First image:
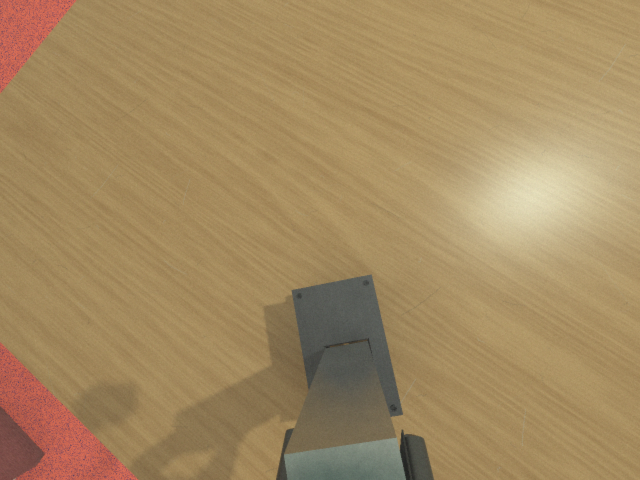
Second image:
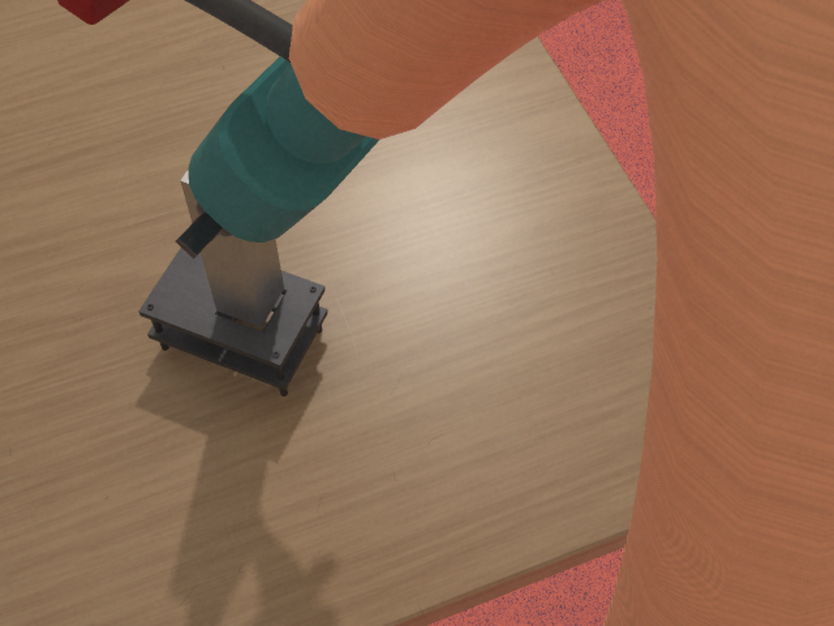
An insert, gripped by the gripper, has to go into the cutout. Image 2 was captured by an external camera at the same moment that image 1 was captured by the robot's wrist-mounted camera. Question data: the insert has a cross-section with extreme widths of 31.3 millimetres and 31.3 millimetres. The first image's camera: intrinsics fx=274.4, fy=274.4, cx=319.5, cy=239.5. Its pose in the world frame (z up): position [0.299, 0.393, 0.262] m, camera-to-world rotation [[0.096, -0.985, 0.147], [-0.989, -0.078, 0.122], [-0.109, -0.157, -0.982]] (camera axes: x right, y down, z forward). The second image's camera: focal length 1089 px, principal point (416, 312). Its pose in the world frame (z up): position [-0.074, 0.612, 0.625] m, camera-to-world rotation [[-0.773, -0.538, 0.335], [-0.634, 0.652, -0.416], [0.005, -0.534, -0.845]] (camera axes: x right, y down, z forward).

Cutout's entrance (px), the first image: (350, 366)
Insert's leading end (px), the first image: (350, 367)
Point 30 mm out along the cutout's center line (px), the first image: (350, 380)
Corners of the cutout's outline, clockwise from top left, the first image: (325, 347), (367, 339), (377, 385), (333, 393)
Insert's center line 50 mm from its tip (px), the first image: (350, 395)
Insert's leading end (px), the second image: (250, 299)
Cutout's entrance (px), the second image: (251, 302)
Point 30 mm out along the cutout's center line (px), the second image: (245, 275)
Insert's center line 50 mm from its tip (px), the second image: (240, 253)
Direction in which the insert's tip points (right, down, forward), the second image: [-0.01, 0.53, 0.85]
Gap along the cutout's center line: 3 mm
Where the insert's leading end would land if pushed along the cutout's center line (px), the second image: (251, 302)
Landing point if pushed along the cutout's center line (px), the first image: (350, 366)
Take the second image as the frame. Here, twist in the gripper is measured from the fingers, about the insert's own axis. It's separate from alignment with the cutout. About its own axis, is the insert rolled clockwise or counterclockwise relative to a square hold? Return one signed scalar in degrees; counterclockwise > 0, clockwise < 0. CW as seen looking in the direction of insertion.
+10.9
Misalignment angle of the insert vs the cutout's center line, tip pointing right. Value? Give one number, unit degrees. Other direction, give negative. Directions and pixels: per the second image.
0.0
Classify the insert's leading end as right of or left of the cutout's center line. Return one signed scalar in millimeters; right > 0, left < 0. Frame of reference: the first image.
0
